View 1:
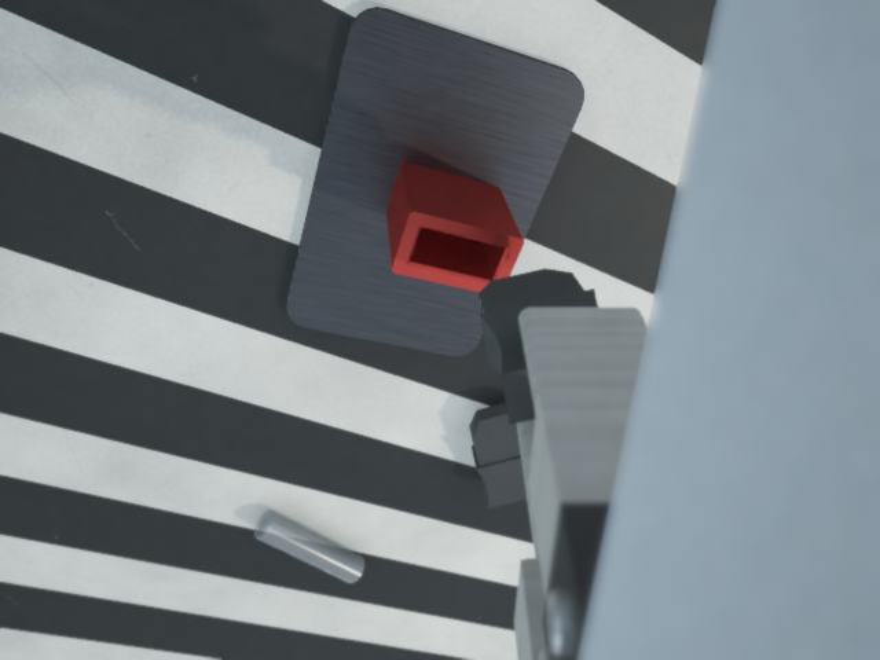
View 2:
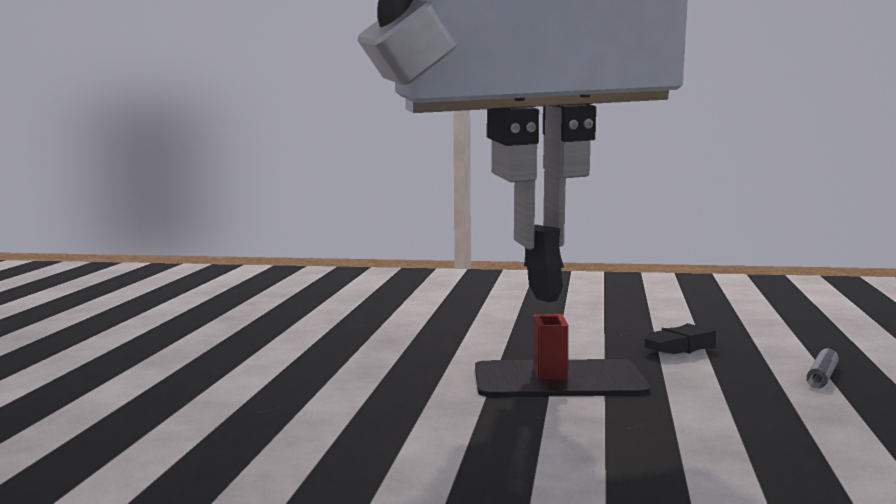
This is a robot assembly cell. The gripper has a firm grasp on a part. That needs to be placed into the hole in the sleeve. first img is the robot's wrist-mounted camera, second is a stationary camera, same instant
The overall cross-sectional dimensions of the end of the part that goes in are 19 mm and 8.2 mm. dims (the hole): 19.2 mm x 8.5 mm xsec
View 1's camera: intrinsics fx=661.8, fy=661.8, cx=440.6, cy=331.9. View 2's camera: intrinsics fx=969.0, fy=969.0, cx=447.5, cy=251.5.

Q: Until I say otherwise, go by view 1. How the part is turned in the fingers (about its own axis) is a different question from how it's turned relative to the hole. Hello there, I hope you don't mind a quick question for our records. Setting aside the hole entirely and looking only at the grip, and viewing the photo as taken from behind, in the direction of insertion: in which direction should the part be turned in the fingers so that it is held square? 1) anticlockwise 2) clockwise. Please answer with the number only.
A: 2

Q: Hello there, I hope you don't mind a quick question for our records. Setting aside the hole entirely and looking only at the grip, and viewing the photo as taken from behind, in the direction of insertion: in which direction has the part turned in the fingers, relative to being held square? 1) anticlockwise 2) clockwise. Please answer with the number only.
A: 1

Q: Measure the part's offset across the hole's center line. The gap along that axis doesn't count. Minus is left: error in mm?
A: 10.4 mm

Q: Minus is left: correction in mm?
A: -10.4 mm

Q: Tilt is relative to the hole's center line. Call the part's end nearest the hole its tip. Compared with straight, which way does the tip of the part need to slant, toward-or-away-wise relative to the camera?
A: Toward the camera

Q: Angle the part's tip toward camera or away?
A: toward

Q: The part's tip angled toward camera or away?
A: away

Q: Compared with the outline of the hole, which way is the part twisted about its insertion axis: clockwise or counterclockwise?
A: It's twisted counterclockwise.

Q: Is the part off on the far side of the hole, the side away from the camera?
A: Yes
